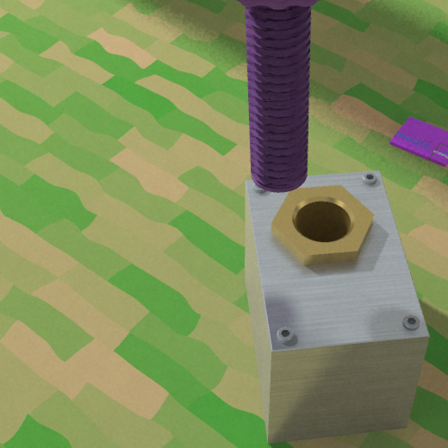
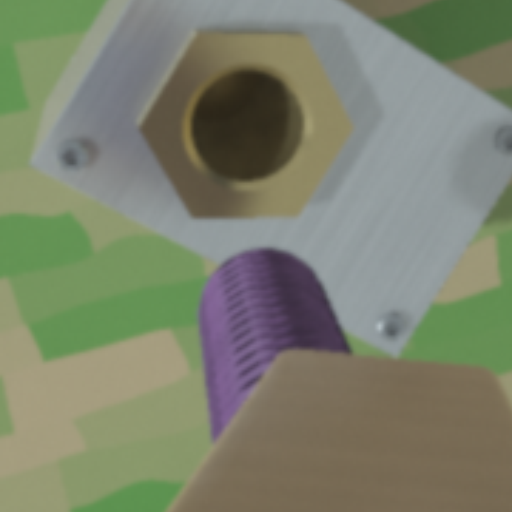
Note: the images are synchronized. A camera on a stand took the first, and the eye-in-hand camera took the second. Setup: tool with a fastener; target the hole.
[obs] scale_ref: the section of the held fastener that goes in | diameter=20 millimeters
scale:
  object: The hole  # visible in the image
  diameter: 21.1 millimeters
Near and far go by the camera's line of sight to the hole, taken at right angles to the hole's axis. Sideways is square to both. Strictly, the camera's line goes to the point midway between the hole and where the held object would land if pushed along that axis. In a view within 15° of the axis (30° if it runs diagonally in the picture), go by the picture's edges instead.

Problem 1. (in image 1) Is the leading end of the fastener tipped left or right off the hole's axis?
right

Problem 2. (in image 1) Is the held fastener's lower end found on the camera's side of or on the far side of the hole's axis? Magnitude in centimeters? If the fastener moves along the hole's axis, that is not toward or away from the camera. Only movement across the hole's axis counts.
1.2 cm to the camera's side

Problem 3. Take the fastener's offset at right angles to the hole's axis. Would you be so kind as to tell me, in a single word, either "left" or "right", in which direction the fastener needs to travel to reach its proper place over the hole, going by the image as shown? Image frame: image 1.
right

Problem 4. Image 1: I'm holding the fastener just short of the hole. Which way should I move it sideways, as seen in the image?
Right.

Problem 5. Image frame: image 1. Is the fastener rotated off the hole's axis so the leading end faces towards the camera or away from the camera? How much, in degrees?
1.9 degrees towards

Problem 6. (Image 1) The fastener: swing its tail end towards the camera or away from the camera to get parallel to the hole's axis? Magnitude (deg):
1.9 degrees towards
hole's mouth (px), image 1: (323, 218)
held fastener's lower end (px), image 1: (279, 174)
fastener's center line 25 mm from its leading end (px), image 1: (278, 117)
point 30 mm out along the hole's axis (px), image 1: (328, 161)
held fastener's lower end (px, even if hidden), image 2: (261, 305)
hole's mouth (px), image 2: (248, 127)
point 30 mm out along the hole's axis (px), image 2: (276, 169)
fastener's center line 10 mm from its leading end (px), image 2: (269, 332)
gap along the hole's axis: 3.4 cm
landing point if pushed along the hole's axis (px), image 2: (234, 236)
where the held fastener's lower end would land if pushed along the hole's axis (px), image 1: (276, 239)
